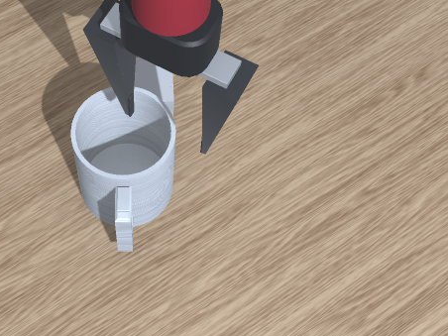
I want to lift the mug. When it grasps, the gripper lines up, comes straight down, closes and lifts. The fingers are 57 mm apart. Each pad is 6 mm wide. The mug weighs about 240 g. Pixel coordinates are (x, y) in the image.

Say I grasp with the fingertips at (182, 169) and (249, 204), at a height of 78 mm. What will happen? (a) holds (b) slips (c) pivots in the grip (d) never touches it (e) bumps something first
d
